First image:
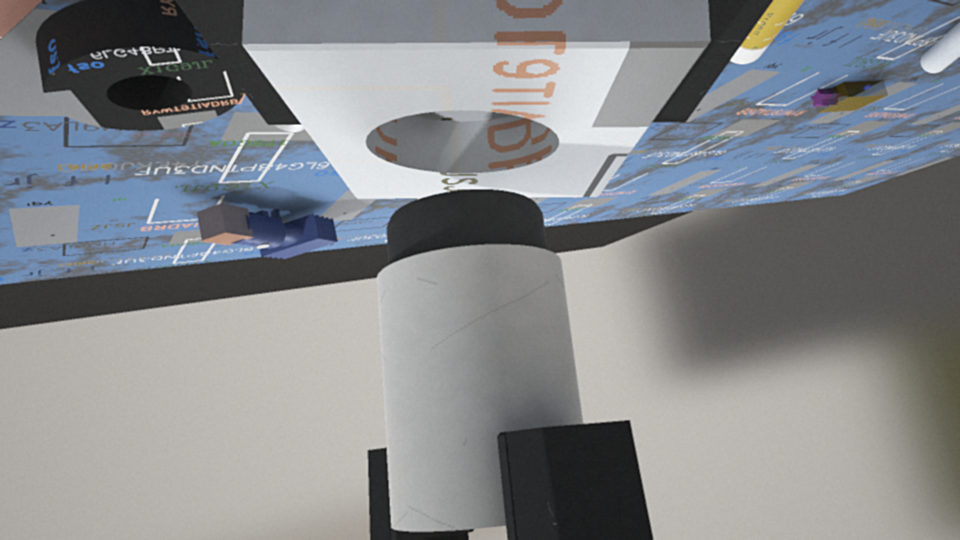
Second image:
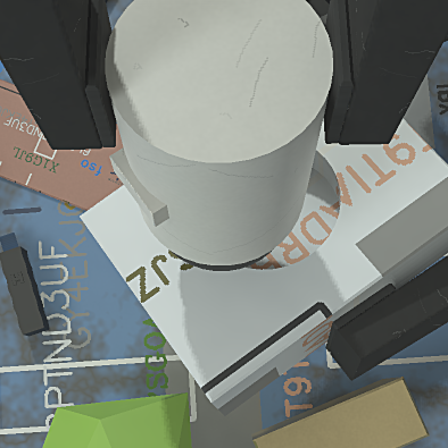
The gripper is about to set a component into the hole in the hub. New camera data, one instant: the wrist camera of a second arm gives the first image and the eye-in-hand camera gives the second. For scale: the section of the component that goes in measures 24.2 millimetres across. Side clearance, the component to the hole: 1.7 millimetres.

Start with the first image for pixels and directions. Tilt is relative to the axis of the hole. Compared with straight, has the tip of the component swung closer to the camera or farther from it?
farther
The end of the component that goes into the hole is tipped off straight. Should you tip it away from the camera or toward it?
toward
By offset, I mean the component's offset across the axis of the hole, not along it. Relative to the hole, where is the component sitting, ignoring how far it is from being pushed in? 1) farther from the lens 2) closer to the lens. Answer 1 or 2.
1
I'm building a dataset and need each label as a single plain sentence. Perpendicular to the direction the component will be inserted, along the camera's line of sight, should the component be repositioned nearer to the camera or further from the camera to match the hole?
It should be repositioned nearer to the camera.
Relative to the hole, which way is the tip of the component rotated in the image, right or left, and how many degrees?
Left, 5 degrees
